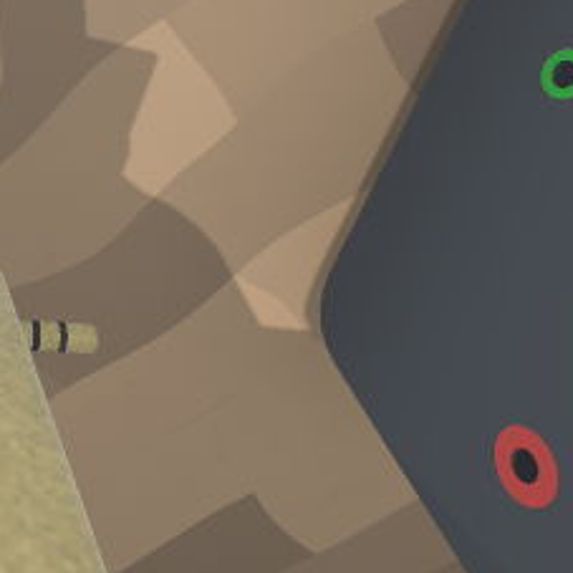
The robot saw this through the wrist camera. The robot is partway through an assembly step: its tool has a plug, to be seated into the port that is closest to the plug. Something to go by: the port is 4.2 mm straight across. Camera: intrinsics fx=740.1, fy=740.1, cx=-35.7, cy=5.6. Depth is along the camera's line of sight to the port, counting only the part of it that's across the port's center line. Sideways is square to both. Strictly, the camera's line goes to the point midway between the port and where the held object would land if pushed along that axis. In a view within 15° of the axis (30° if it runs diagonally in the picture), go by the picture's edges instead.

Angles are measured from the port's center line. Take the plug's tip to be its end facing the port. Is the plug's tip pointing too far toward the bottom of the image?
No
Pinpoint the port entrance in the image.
[524, 465]
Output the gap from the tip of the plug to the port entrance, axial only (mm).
60.2
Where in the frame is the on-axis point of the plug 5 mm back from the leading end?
[58, 336]
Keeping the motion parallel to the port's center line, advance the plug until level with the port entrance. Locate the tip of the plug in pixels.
[504, 416]
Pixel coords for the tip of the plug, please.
[95, 339]
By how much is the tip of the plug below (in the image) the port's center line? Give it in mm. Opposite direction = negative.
-5.6
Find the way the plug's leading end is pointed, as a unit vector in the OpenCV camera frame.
[0.99, 0.11, 0.11]
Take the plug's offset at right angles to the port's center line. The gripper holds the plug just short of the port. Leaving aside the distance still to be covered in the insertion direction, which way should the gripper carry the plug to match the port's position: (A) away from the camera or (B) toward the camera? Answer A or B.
B
